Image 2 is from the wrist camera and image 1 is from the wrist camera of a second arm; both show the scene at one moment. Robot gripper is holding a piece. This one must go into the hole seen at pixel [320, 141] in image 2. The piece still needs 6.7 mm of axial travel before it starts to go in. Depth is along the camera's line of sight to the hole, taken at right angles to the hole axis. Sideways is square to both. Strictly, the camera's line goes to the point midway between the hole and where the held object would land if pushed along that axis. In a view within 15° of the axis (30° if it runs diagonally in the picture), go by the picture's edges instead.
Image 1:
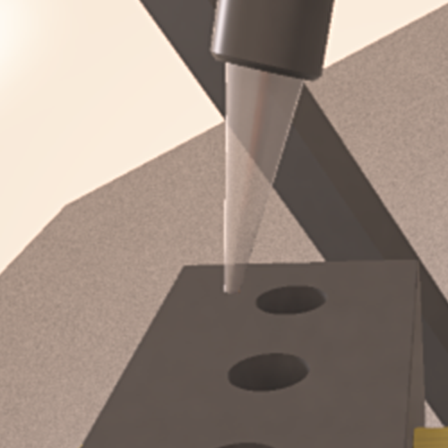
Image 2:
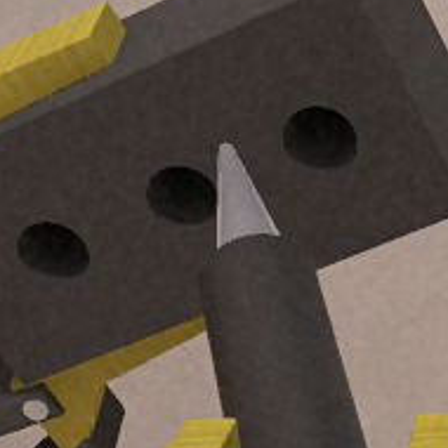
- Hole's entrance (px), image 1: (291, 299)
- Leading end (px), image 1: (231, 292)
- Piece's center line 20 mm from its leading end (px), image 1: (251, 164)
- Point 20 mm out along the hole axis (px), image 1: (278, 184)
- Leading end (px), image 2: (226, 149)
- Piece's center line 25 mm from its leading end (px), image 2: (248, 241)
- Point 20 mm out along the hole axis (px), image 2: (301, 198)
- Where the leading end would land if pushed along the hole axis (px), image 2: (234, 131)
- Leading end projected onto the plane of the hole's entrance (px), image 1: (237, 331)
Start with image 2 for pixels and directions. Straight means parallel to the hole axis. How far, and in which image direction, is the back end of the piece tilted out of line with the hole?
19° to the right
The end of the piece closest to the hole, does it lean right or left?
It leans left.
